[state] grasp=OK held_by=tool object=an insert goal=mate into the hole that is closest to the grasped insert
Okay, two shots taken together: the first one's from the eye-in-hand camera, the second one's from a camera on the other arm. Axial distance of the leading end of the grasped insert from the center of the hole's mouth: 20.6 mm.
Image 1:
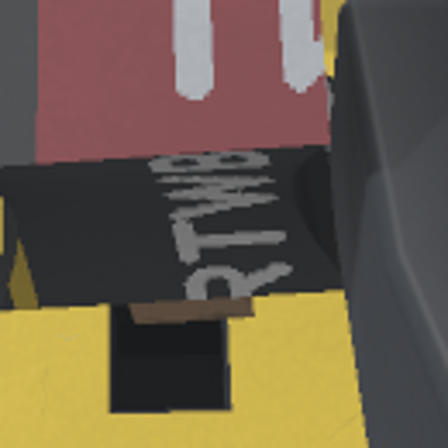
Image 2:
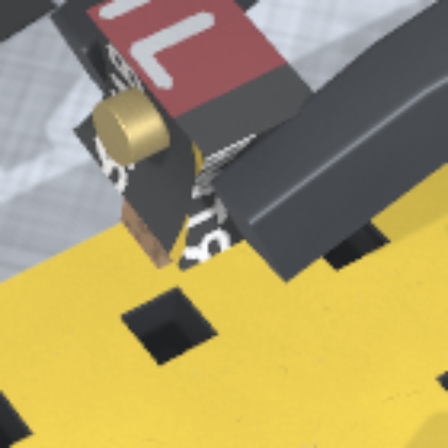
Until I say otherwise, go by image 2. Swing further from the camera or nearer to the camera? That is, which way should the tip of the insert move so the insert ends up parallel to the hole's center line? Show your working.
Tip at (166,232)
30 mm back along its center line: (191,109)
If it were straight, that would be at (178,93)
The difference has a component of 13.9 px nearer to the camera
At about 5.44 px/mm, that's 13.9 / 5.44 = 2.6 mm
Its tail end leans asin(2.6 / 30) = 5° that way, so its tip points further from the camera
Answer: nearer
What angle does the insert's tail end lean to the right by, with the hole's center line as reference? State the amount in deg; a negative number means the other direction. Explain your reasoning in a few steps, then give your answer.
Tip at (166,232)
30 mm back along its center line: (191,109)
If it were straight, that would be at (178,93)
The difference has a component of 14.5 px to the right
At about 7.44 px/mm, that's 14.5 / 7.44 = 1.9 mm
Its tail end leans asin(1.9 / 30) = 4° that way, so its tip points to the left
Answer: 4
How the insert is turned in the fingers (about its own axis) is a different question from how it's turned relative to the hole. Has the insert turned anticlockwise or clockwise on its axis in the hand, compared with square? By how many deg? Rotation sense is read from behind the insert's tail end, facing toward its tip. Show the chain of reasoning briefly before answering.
Across its tip, its midline runs from (140,245) to (193,218)
Square in the fingers, that would run from (140,245) to (193,218)
So it's rolled about 0°
Answer: 0°
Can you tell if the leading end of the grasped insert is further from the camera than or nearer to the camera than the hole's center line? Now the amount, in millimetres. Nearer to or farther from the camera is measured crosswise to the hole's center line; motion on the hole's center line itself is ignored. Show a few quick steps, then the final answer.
Image 2: tip at (166,232), hole at (168,325)
Image 1: tip at (193,265), hole at (168,352)
Let g be the gap along the axis, d the offset away from image 2's camera, and s the offset to the right in image 2
s ≈ -1.5 mm
In image 2 it looks 13.7 mm out along the axis: 0.59 g + 0.81 d = 13.7
In image 1 it looks 7.0 mm out along the axis: 0.34 g - 0.6 d - 0.72 s = 7.0
Solving: g = 20.7 mm, d = 1.9 mm
Answer: 1.9 mm further
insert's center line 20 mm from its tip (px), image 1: (164,167)
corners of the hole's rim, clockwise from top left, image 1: (112,299), (221,297), (226,406), (114,408)
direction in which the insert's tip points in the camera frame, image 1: [0.16, 0.60, 0.78]
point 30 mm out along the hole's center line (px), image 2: (179,202)
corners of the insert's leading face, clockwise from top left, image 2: (122,222), (175,196), (211,241), (158,269)
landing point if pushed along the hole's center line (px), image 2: (160,314)
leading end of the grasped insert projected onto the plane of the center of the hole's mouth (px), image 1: (195,352)
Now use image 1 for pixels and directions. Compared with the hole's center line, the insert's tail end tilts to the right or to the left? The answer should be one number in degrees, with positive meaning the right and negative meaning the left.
-6
